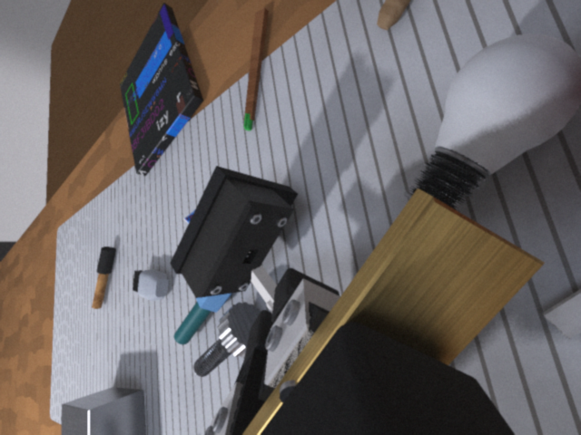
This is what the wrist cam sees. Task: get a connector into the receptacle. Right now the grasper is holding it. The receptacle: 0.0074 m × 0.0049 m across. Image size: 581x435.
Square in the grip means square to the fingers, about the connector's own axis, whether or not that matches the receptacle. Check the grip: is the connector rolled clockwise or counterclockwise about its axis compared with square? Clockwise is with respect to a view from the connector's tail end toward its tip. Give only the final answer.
counterclockwise
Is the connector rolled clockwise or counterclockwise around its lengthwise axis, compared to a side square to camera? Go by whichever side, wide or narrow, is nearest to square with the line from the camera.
clockwise
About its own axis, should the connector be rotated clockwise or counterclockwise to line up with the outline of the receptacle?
clockwise
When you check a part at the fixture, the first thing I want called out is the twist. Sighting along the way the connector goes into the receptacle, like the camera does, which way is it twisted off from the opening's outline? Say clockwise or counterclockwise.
counterclockwise
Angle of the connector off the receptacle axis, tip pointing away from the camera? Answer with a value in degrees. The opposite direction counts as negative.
-2
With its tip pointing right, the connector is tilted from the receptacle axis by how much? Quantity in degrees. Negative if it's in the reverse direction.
2
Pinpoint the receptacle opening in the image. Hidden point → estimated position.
[250, 256]
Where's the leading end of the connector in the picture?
[256, 273]
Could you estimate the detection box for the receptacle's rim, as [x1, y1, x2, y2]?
[241, 249, 259, 263]
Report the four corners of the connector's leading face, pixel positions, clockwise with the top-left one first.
[251, 270], [261, 265], [260, 275], [250, 280]
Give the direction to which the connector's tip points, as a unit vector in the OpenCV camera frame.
[-0.59, -0.61, 0.53]
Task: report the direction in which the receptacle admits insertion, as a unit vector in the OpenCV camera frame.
[-0.61, -0.57, 0.55]
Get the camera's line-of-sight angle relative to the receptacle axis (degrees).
56 degrees
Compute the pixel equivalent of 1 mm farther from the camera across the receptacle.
1.4
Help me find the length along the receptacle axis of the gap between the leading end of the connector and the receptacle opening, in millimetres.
7.6 mm
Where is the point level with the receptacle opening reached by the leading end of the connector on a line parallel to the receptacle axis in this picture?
[245, 260]
